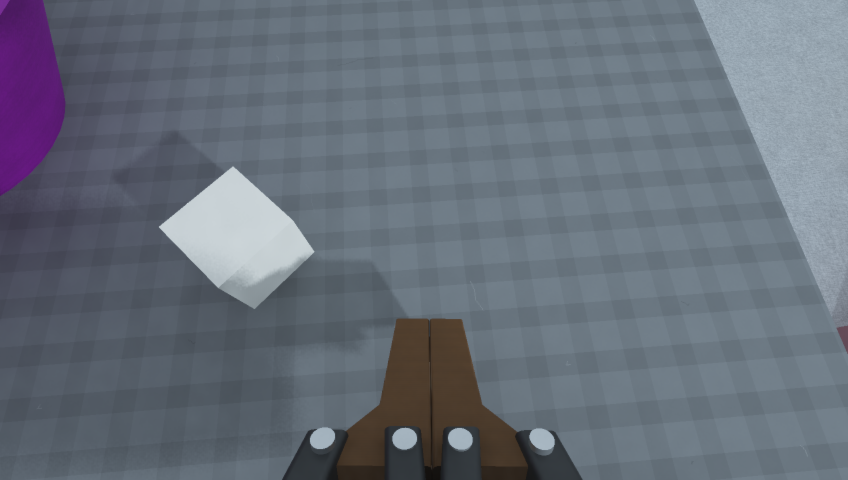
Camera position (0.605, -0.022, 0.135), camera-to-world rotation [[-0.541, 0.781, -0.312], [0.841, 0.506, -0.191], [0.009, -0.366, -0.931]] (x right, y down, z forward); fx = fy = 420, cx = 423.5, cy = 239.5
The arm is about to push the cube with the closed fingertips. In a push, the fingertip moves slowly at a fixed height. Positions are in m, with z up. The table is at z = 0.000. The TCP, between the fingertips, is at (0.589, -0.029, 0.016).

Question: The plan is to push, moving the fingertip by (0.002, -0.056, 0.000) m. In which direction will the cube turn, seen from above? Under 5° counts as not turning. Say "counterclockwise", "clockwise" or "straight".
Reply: counterclockwise

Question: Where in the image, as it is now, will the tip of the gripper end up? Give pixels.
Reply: (268, 241)

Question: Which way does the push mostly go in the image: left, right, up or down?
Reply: left

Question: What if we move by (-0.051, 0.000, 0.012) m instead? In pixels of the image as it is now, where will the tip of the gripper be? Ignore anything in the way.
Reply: (525, 180)

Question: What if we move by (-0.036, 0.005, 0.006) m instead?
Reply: (510, 237)

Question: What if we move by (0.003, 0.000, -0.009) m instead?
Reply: (423, 351)
